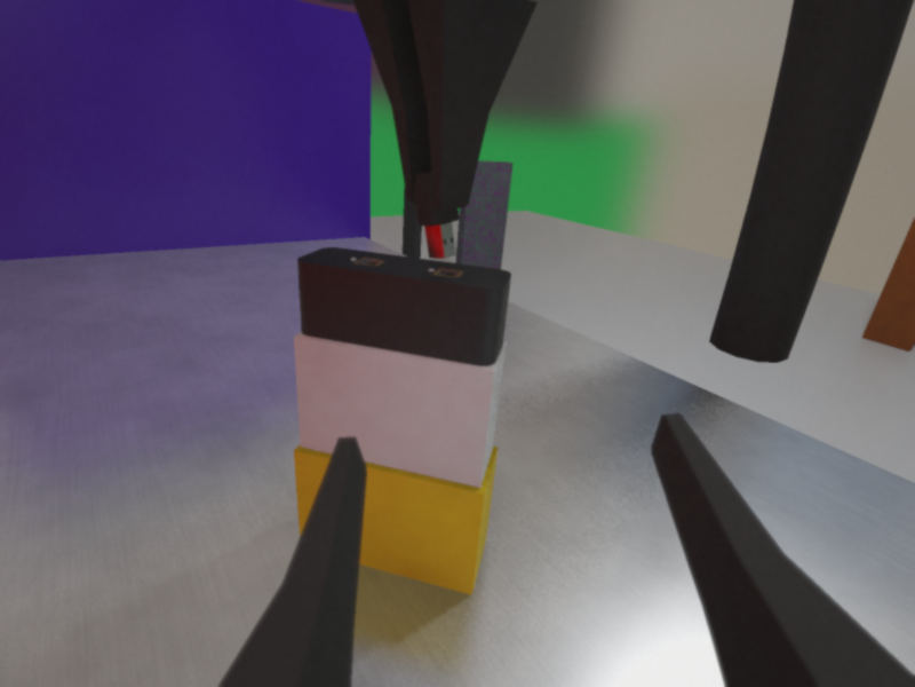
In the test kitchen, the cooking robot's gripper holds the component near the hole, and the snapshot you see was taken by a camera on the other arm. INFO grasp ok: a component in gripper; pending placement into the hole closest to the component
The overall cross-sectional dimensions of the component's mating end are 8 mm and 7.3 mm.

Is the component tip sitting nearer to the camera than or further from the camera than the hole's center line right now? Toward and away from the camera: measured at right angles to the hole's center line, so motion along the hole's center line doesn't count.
Further
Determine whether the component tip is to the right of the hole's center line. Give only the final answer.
No
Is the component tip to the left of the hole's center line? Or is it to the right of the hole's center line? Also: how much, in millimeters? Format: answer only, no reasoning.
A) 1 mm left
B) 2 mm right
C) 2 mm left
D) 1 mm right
C
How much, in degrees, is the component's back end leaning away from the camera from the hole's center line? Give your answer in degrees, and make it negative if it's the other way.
+3
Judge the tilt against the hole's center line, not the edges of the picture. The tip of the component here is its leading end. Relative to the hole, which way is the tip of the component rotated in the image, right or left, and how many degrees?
Right, 11 degrees
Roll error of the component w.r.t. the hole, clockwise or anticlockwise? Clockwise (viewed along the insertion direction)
Clockwise
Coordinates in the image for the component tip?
[443, 256]
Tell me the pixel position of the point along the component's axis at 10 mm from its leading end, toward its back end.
[439, 228]
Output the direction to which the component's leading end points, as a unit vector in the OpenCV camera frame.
[0.12, 0.93, 0.35]
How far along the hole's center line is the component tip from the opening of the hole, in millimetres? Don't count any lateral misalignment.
5 mm
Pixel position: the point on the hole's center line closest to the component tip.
[449, 258]
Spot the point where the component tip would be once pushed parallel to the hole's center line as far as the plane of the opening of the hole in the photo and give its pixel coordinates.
[442, 270]
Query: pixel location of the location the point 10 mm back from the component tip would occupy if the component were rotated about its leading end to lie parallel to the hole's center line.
[445, 228]
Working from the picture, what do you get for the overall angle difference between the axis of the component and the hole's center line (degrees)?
11°
